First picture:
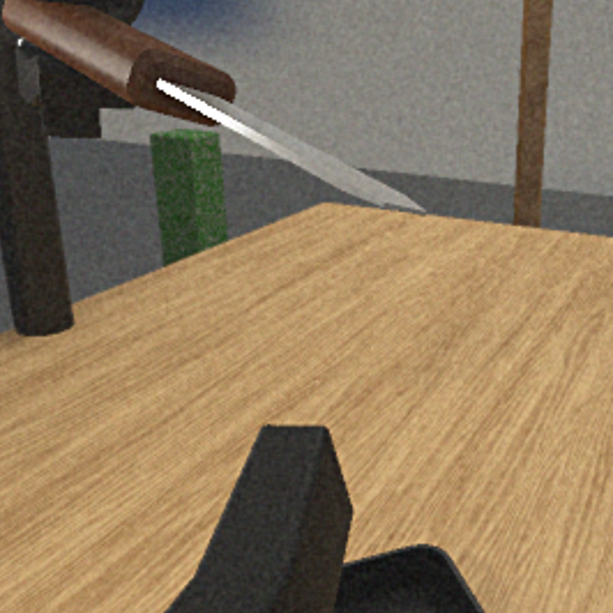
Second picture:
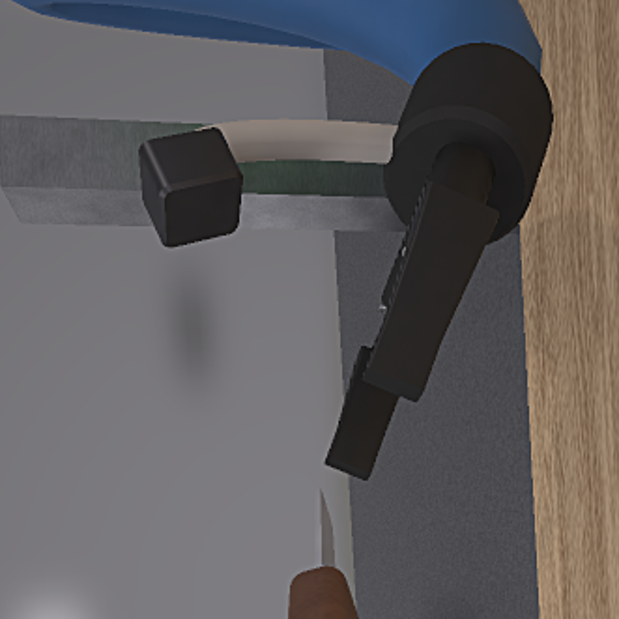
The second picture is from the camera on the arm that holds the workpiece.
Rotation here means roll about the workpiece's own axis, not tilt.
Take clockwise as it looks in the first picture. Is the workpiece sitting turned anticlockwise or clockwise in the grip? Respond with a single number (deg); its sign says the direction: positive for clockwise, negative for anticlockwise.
18
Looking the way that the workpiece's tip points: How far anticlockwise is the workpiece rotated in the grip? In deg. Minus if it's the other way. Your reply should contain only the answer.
18
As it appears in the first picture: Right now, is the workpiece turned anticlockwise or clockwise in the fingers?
Clockwise
